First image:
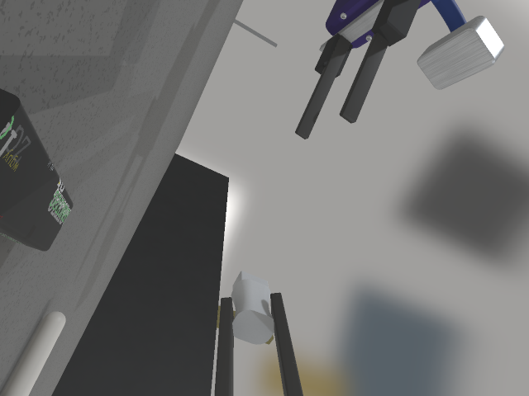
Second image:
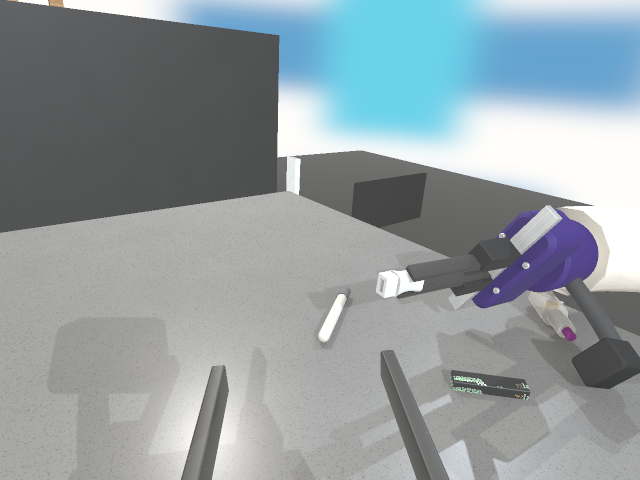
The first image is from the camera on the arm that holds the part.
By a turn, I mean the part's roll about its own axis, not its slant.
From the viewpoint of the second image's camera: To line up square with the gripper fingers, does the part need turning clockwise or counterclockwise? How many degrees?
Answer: clockwise, 30 deg
